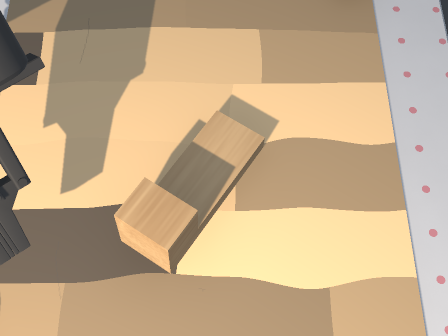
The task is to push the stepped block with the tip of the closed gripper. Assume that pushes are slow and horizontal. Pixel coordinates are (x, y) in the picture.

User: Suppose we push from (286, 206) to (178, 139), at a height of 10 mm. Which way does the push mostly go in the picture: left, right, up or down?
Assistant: left

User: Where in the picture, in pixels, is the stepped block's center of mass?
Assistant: (182, 199)

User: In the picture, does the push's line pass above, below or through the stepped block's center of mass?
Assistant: Above it

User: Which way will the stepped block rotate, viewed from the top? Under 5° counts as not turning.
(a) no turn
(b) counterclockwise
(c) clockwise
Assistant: b
